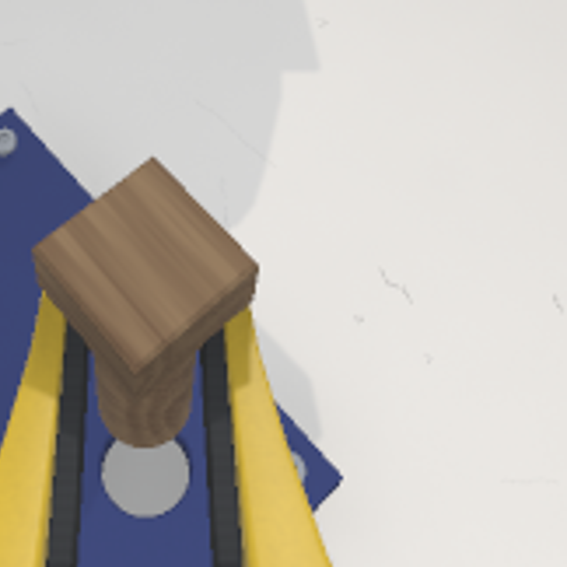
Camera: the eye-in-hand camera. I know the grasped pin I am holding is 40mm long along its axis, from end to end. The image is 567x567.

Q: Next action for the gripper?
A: It's lined up and straight, so slide it straight in.
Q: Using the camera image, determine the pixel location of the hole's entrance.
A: (145, 465)
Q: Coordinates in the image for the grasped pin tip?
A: (144, 397)
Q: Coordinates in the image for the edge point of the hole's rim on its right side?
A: (190, 465)
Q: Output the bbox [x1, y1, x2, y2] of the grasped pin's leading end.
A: [97, 350, 191, 448]
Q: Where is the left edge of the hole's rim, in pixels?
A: (101, 465)
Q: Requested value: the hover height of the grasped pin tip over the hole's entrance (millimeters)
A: 26.0 mm
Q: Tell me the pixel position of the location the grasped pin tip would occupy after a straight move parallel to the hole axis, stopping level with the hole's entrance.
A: (144, 462)
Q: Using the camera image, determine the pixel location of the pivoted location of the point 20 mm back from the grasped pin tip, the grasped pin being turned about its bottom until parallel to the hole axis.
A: (144, 333)
